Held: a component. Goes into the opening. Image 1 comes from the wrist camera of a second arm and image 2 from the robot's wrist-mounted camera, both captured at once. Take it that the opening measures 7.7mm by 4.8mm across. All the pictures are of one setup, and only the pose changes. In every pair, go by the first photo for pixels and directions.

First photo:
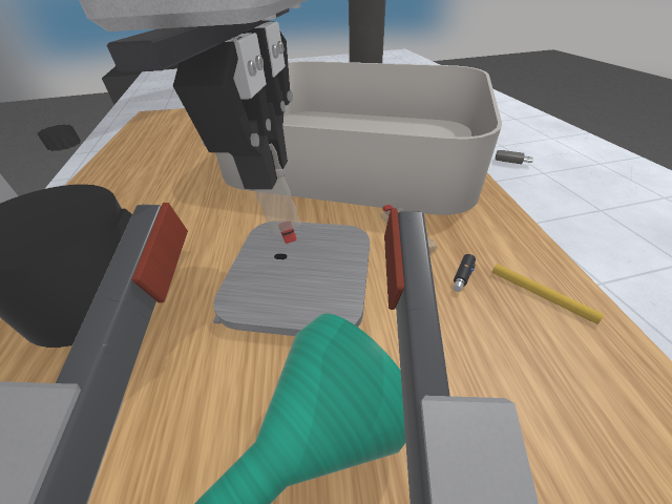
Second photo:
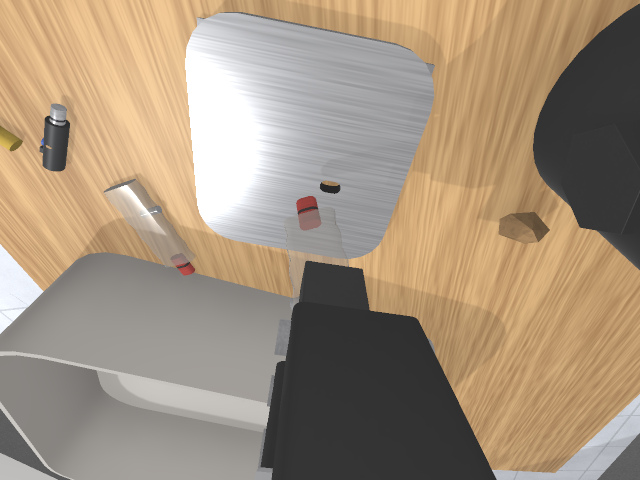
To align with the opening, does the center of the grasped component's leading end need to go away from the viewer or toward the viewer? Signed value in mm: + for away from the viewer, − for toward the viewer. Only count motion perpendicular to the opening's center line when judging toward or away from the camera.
2.9
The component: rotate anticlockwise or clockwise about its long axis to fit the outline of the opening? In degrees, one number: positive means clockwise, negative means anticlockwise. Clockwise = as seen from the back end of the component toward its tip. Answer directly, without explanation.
23
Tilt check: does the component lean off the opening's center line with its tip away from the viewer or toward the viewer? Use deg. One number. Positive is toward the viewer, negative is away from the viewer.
15
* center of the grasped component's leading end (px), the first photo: [290, 240]

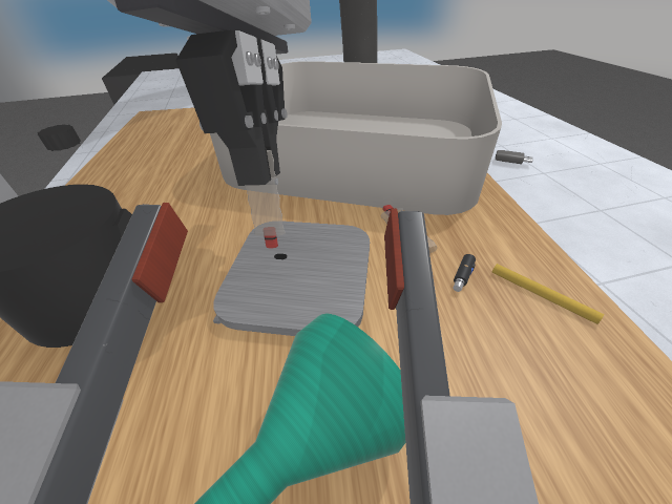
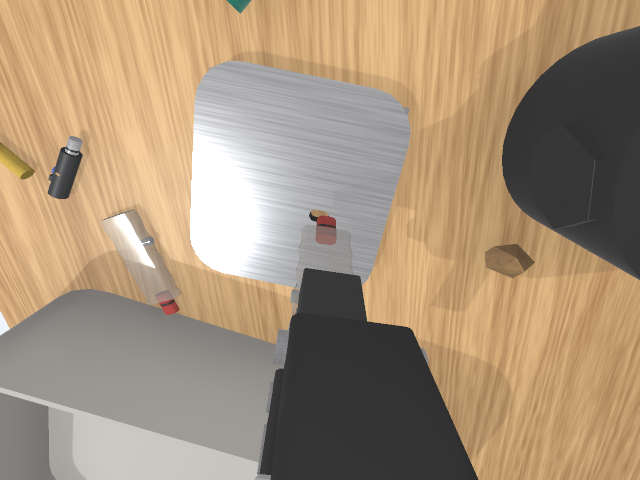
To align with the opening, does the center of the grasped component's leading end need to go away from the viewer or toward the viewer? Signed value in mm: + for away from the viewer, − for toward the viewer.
0.9
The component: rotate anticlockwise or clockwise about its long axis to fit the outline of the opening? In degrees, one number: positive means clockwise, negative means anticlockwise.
1
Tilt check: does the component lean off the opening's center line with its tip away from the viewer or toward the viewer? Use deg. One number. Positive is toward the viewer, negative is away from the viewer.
16
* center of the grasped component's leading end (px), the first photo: [272, 246]
